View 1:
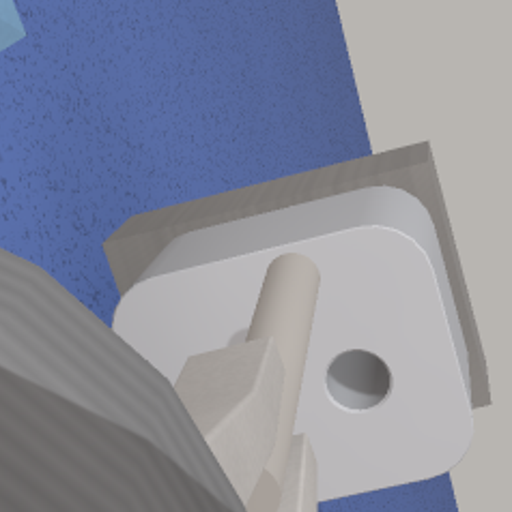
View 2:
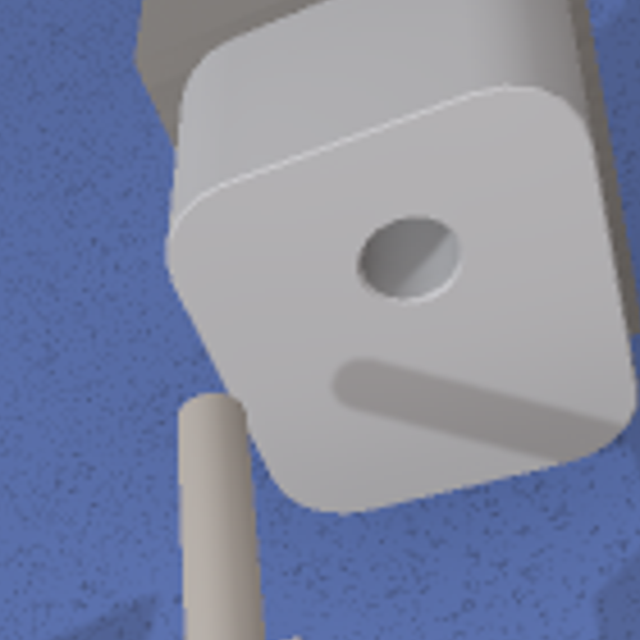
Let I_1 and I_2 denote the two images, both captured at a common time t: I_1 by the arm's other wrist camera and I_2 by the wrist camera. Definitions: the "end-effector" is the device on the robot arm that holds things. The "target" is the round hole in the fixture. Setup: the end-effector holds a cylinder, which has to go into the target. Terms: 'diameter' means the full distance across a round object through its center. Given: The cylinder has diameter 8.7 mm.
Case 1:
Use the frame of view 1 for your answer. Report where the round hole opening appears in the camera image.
(357, 381)

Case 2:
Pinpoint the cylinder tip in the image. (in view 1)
(293, 277)

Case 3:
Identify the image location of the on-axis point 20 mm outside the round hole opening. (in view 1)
(348, 432)

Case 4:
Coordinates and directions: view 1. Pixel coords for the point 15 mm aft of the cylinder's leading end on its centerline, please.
(283, 318)

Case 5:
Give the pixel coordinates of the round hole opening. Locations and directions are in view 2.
(410, 262)

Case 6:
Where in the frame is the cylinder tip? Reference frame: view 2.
(212, 420)

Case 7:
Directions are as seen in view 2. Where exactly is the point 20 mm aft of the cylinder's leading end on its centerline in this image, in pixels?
(219, 538)

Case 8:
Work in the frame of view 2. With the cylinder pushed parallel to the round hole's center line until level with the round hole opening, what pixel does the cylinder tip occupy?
(217, 340)

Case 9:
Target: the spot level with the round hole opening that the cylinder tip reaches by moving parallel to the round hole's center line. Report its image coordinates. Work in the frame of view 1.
(303, 251)

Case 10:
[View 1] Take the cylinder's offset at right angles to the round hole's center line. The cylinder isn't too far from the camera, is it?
No, it isn't.

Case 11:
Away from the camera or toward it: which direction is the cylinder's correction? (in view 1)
Away from the camera.

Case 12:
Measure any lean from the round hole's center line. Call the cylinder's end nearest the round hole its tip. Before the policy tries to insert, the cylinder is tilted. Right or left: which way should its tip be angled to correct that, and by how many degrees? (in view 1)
Right, 3 degrees

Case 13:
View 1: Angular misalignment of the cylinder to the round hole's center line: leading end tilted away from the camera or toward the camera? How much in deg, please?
5° toward

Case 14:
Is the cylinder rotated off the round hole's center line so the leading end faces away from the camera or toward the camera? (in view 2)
Away

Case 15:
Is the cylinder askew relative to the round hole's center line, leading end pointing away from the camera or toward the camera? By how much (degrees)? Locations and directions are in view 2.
2° away
